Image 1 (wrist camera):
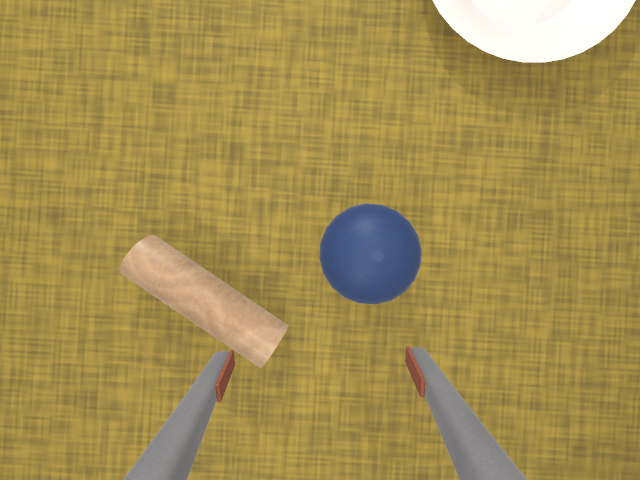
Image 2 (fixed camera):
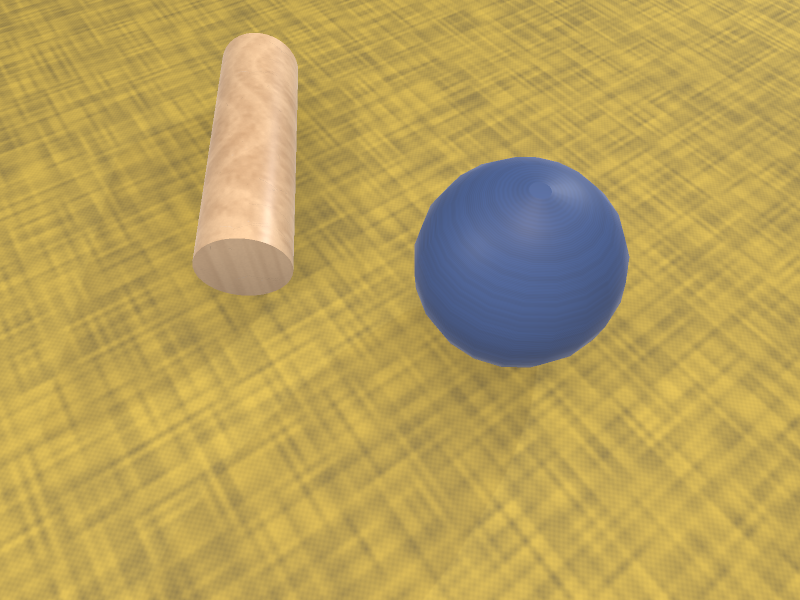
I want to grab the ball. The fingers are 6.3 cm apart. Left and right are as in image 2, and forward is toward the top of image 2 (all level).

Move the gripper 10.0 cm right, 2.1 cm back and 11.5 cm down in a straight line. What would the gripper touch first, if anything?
The ball
